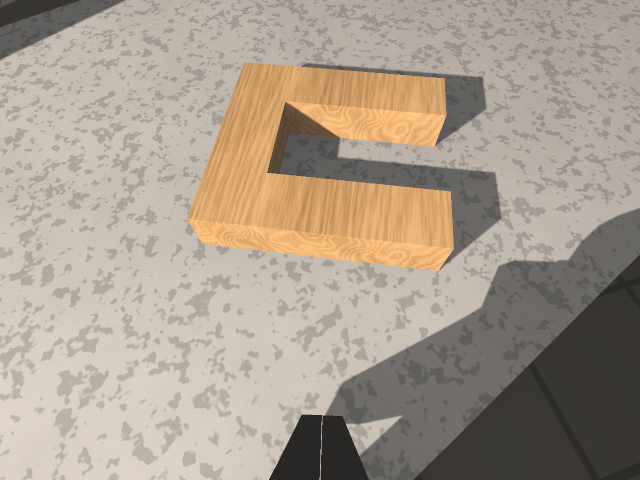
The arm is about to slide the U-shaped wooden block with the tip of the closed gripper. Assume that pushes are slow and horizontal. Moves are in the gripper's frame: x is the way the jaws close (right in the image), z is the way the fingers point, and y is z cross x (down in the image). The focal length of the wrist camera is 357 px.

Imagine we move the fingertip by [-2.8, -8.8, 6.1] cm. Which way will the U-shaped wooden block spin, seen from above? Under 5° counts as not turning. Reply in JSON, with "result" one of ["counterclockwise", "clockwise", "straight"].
{"result": "clockwise"}
